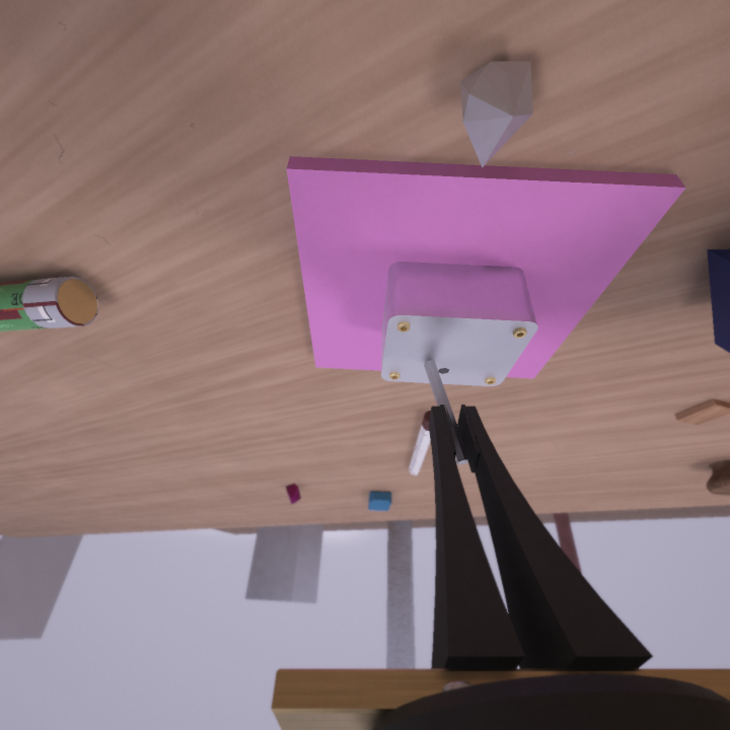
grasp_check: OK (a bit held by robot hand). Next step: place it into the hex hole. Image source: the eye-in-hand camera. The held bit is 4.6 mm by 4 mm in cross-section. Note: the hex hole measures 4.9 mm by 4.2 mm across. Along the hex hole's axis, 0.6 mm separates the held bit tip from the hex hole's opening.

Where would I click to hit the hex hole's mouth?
(443,370)

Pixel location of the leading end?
(428,362)

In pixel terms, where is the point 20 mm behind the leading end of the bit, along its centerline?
(444,408)

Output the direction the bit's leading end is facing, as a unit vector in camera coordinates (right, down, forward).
[-0.19, -0.83, 0.52]

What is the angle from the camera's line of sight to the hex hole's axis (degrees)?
59

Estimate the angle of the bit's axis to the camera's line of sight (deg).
62

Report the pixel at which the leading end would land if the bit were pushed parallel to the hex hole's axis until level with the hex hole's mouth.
(428,361)

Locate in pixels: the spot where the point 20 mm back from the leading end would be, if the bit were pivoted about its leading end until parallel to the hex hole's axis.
(431,409)

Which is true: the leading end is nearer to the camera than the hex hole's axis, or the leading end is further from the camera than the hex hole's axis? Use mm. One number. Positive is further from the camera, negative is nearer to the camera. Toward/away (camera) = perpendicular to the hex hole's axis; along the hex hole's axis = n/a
-7.9

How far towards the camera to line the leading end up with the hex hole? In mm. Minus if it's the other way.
-7.9

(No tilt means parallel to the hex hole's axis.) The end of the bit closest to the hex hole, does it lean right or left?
It leans left.

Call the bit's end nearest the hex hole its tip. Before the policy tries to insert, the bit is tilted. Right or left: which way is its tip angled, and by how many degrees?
Left, 13 degrees

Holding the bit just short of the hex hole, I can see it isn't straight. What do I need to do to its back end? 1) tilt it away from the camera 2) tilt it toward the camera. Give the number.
2

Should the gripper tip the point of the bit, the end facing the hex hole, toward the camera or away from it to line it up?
Away from it

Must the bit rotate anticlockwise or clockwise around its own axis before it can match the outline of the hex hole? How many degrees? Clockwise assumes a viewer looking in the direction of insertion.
Can't tell exactly from this view: probably between 27° clockwise and 13° anticlockwise. I'd look again from closer, or from another side.

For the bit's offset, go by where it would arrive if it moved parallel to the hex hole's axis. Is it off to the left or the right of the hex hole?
left

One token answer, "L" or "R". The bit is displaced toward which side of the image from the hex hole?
L
